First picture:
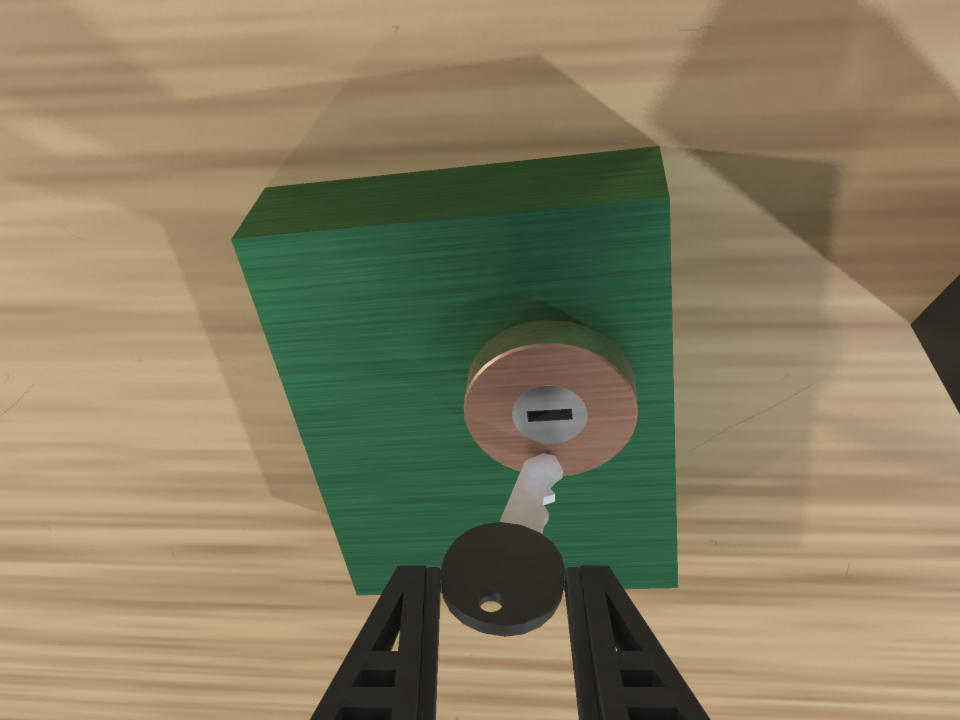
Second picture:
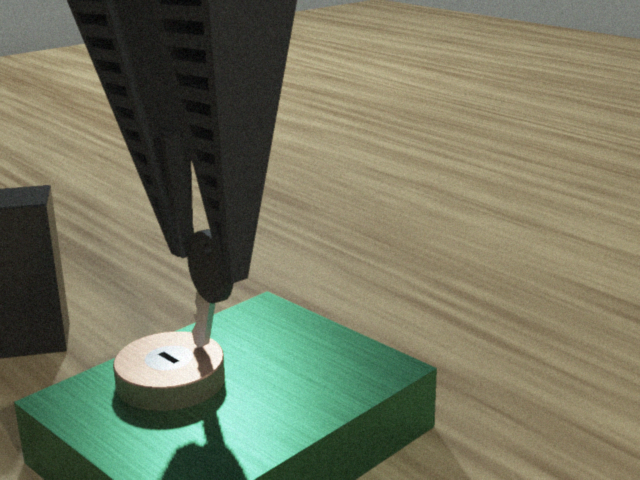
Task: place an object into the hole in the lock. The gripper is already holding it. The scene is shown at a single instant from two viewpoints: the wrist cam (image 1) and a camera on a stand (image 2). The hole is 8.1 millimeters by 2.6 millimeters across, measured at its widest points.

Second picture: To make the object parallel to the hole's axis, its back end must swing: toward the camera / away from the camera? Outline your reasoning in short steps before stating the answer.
If it were straight, the object would be seen about 61° from end-on
It's seen about 50° from end-on
Its back end leans 61 - 50 = 11° toward the camera, so its tip points away from the camera
Answer: away
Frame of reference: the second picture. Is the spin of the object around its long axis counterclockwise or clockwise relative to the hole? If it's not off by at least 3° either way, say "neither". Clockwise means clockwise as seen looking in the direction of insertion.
clockwise
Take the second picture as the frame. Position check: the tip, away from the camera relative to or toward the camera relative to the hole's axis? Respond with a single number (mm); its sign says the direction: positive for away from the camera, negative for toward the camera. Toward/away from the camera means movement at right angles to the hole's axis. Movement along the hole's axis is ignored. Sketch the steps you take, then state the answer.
The second picture: tip at (198, 344), hole at (168, 357)
The first picture: tip at (549, 458), hole at (549, 415)
Let g be the gap along the axis, d the offset away from the second picture's camera, and s the offset to the right in the second picture
s ≈ 8.8 mm
In the second picture it looks 2.8 mm out along the axis: 0.87 g + 0.5 d - 0.01 s = 2.8
In the first picture it looks 0.2 mm across the axis (right is positive): 0.88 d - 0.47 s = 0.2
Solving: g = 0.5 mm, d = 4.9 mm
Answer: 4.9
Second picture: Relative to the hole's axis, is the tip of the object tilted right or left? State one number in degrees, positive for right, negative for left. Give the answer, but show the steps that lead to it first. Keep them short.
Tip at (198, 344)
30 mm back along its center line: (210, 260)
If it were straight, that would be at (191, 250)
The difference has a component of 17.9 px right
At about 3.64 px/mm, that's 17.9 / 3.64 = 4.9 mm
Its back end leans asin(4.9 / 30) = 9° that way, so its tip points left
Answer: -9
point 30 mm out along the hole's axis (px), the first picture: (545, 541)
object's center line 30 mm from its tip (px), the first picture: (499, 585)
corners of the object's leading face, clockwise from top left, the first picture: (543, 453), (555, 455), (554, 463), (543, 460)
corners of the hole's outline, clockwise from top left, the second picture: (156, 354), (163, 351), (181, 361), (173, 364)
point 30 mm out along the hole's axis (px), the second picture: (160, 262)
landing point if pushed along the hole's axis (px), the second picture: (198, 346)
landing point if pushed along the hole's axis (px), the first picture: (549, 456)
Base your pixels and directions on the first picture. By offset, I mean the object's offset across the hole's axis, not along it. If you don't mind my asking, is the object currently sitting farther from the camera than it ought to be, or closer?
farther
